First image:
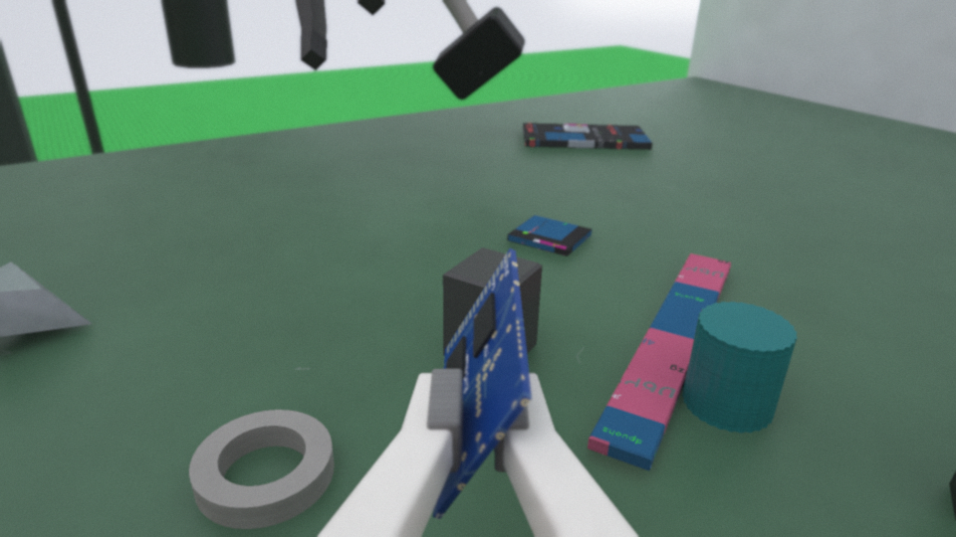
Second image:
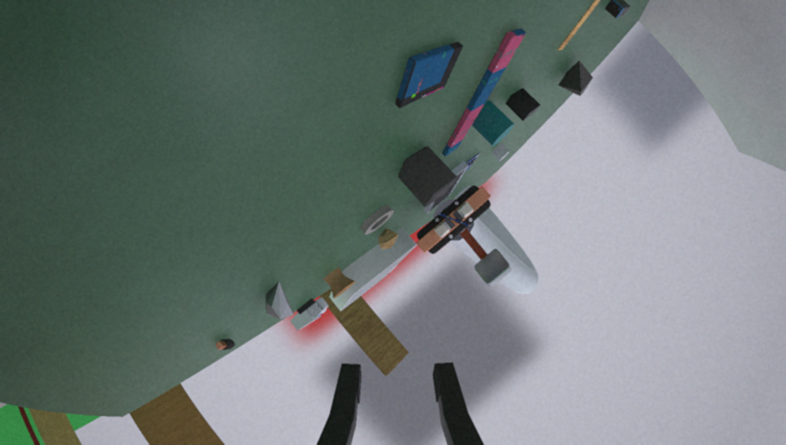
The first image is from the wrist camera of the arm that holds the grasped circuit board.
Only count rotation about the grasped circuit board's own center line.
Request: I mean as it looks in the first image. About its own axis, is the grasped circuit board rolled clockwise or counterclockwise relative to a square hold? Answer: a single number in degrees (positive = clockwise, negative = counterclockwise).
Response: 28
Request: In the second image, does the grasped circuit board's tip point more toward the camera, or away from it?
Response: Toward
